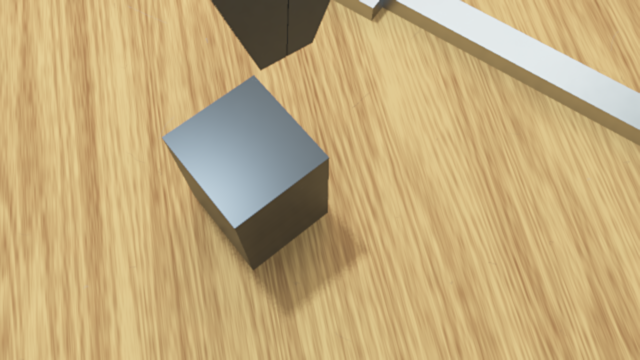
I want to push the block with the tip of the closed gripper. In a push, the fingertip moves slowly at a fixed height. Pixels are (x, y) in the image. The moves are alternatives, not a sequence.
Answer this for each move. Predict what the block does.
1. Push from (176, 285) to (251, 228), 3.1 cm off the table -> It slides, and turns counterclockwise by about 20° (seen from above).
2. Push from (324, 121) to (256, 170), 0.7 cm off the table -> It slides, and turns counterclockwise by about 15° (seen from above).
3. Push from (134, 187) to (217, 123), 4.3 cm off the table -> It slides, and turns clockwise by about 45° (seen from above).
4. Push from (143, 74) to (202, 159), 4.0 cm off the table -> It slides, and turns counterclockwise by about 5° (seen from above).
